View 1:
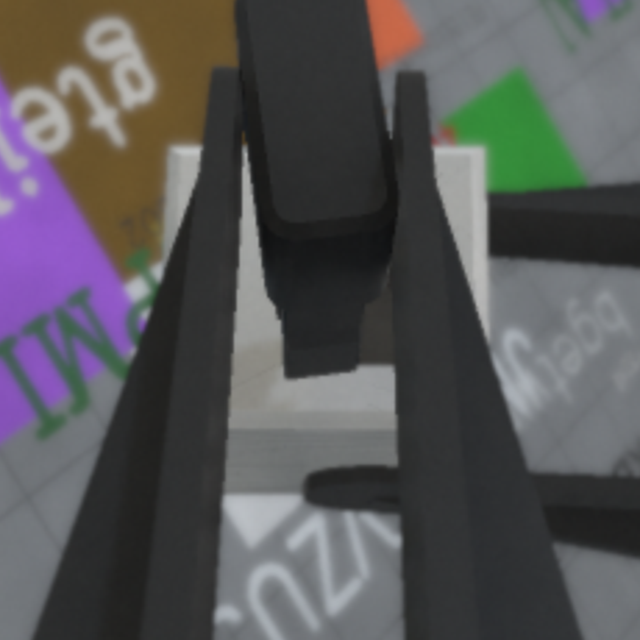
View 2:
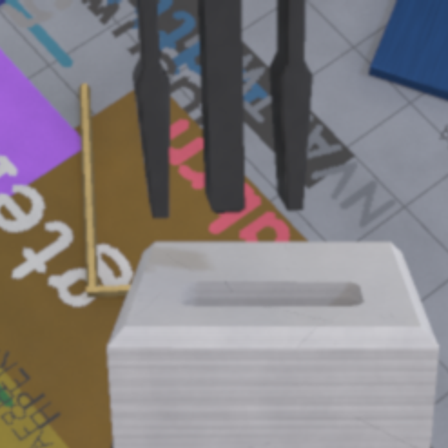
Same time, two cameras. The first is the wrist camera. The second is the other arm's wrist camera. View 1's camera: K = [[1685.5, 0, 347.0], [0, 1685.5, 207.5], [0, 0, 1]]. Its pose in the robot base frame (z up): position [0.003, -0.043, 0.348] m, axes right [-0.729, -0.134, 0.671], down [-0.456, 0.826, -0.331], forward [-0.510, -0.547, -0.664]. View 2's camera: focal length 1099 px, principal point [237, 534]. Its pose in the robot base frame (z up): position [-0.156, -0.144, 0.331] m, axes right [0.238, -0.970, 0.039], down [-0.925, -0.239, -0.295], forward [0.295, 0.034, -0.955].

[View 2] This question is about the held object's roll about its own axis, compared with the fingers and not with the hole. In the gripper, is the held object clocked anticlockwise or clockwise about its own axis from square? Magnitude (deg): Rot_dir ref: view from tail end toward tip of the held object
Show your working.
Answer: Across its tip, its midline runs from [150, 209] to [298, 200]
Square in the fingers, that would run from [150, 206] to [299, 204]
So it's rolled about 9° anticlockwise
=> 9° anticlockwise
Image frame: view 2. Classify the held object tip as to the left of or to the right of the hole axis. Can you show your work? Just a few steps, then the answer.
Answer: Tip at [224, 205], hole at [270, 293]
Gap along the axis ≈ 8.0 mm
Pushed straight in, it lands at [225, 277]
Its miss has a component of 45.2 px to the left
Scale that way ≈ 9.02 px/mm
Offset = 45.2 / 9.02 = 5.0 mm
=> left
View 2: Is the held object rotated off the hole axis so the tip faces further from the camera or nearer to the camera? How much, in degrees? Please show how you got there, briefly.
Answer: Tip at [224, 205]
10 mm back along its center line: [222, 109]
If it were straight, that would be at [223, 108]
The difference has a component of 0.7 px nearer to the camera
At about 1.44 px/mm, that's 0.7 / 1.44 = 0.5 mm
Its tail end leans asin(0.5 / 10) = 3° that way, so its tip points further from the camera
=> 3° further
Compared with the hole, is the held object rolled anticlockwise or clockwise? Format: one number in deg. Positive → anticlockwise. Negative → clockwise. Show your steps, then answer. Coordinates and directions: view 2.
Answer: Across its tip, its midline runs from [150, 209] to [298, 200]
Matched to the hole, that would run from [150, 206] to [299, 204]
So it's rolled about 9° anticlockwise
=> 9
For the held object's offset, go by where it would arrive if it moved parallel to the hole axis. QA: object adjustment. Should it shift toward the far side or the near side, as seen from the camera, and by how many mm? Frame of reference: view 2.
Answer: Near side, 6.3 mm
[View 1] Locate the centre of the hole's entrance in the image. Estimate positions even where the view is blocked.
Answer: [371, 279]
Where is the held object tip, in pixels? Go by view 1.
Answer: [310, 300]
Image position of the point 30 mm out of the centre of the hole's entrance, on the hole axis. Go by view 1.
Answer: [368, 169]
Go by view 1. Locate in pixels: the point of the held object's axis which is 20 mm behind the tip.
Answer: [312, 232]
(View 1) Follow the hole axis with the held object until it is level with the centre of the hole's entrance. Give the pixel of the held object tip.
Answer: [313, 324]
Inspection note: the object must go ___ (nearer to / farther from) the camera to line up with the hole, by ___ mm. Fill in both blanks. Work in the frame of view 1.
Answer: Farther from, 4.6 mm
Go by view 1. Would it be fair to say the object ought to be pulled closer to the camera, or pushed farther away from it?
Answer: pushed
